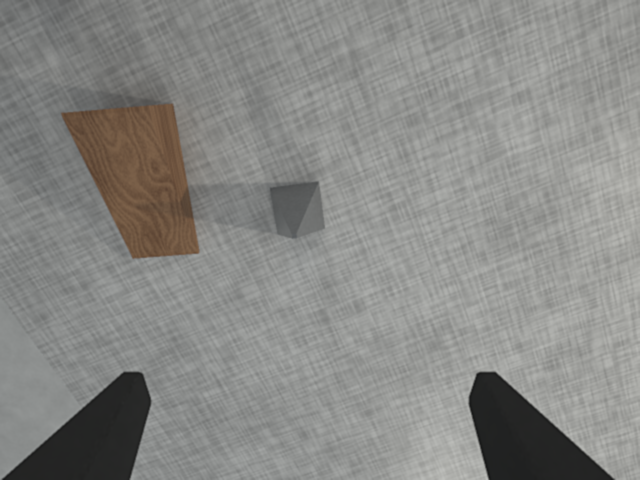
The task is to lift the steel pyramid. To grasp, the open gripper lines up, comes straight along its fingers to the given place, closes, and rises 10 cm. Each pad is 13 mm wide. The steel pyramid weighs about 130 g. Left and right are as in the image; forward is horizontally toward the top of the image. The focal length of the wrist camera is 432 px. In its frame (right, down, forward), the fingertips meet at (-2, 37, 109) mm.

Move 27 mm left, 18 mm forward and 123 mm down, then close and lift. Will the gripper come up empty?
Yes

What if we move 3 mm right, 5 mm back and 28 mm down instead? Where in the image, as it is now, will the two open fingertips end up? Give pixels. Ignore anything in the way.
(189, 342) and (448, 342)

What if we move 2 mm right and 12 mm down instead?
(168, 358) and (462, 358)

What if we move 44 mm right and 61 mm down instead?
(318, 283) and (529, 283)
